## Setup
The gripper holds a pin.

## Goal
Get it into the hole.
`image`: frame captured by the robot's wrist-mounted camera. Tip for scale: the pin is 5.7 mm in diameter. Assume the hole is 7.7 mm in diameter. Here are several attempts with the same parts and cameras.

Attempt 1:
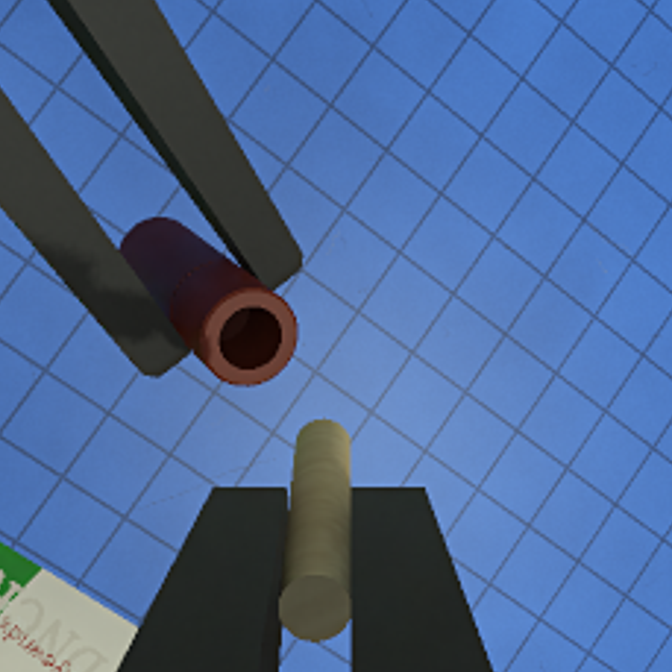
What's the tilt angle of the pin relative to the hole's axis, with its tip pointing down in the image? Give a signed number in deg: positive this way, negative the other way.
-0.3

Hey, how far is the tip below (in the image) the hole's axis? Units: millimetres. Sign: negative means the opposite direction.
5
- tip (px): (323, 445)

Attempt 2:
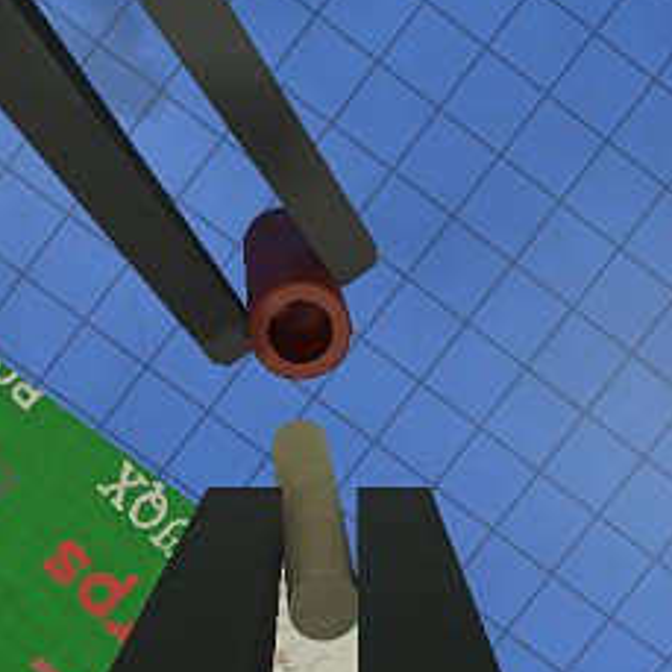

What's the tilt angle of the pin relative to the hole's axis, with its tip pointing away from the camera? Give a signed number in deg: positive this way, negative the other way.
0.0

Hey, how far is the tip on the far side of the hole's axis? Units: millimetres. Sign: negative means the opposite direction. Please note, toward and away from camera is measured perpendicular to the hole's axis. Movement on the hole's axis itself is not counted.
5
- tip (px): (300, 446)

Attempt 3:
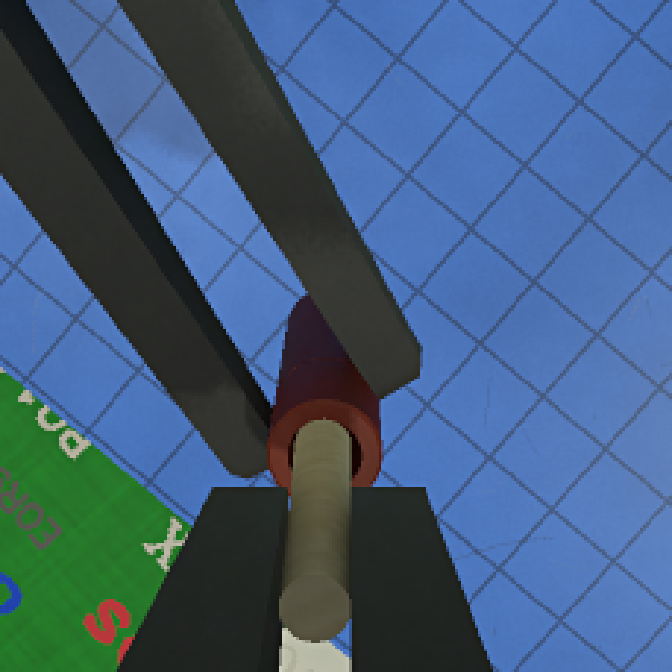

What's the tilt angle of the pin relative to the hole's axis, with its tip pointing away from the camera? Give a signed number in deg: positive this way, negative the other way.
0.0

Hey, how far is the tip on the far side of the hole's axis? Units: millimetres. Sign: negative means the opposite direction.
-2
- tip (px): (323, 445)

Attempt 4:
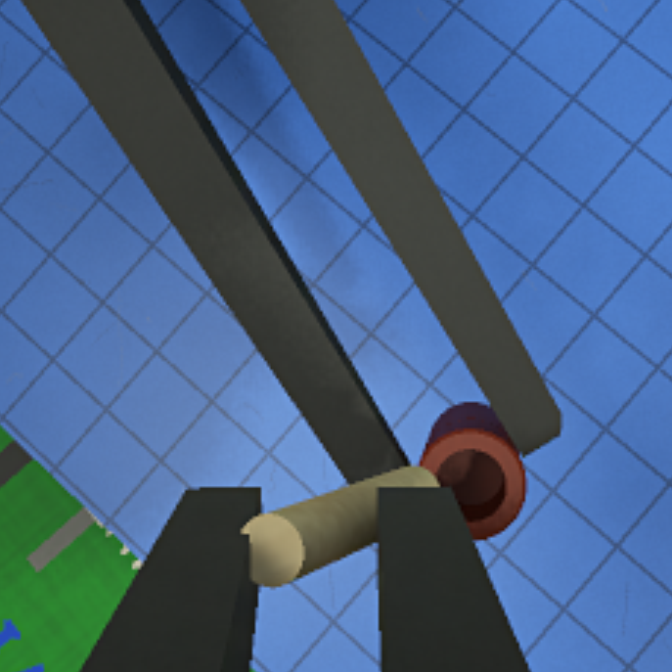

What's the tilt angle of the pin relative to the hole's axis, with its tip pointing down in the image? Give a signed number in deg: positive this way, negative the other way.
-0.3

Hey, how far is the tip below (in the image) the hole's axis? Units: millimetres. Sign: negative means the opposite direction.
0
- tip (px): (414, 493)

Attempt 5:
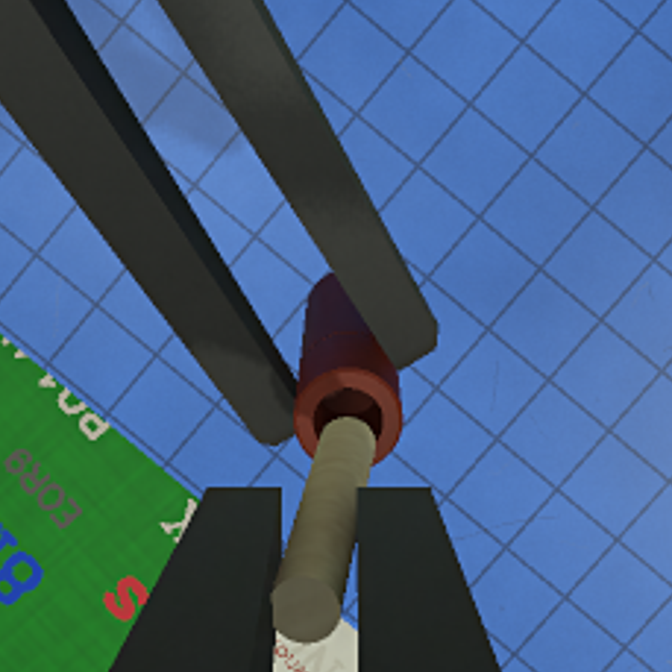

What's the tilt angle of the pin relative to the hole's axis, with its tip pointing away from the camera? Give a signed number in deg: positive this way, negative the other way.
-0.7

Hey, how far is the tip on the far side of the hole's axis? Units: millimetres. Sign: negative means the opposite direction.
-1
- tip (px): (347, 443)

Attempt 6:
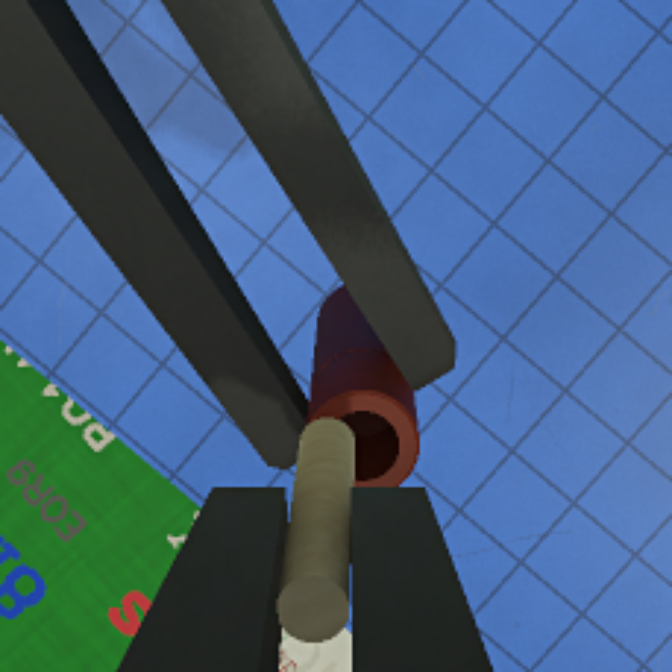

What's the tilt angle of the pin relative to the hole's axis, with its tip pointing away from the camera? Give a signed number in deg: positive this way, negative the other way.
-0.2

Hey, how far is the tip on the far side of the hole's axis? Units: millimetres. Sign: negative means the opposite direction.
-1
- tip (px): (327, 444)

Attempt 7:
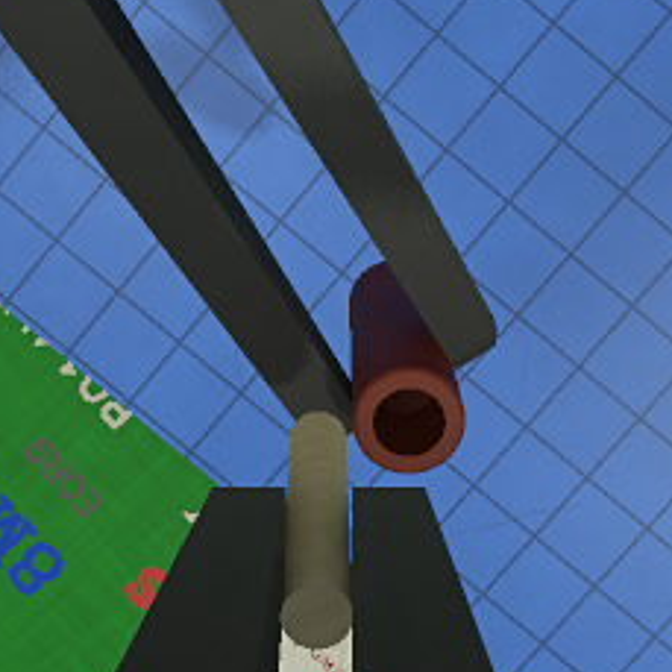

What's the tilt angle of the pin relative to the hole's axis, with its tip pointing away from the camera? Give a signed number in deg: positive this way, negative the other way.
-1.5

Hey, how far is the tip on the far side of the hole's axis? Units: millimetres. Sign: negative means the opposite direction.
-1
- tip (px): (318, 437)

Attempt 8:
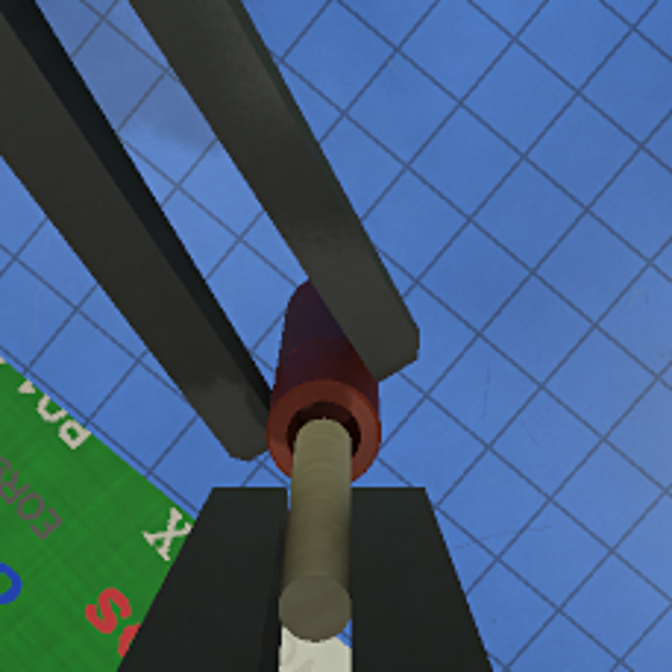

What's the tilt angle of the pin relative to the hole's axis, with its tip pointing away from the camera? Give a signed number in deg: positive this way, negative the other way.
0.0

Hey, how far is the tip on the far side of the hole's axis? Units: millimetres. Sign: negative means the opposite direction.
0
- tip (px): (323, 445)
